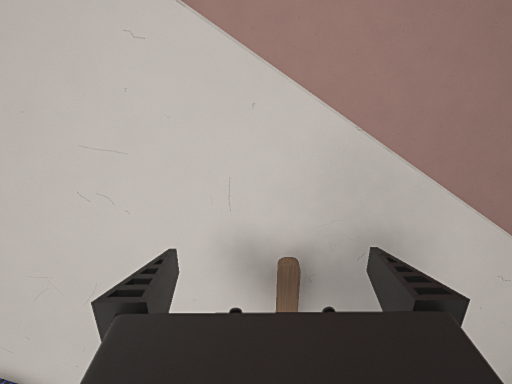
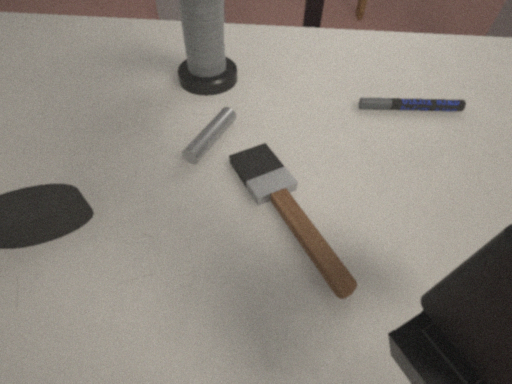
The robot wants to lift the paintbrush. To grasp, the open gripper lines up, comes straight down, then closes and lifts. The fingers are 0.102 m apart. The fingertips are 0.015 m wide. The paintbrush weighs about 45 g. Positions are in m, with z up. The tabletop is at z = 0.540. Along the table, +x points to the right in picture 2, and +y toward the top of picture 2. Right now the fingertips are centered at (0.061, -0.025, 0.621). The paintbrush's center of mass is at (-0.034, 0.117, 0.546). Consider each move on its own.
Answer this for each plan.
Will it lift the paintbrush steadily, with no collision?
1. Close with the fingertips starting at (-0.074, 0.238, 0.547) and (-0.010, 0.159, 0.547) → No
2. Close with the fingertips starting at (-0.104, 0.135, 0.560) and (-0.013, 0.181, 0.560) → No
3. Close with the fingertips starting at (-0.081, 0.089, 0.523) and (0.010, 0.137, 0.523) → No
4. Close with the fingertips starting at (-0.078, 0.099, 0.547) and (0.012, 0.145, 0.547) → Yes
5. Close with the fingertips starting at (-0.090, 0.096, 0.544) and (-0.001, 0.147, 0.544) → Yes
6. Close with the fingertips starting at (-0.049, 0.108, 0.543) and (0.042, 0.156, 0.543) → No
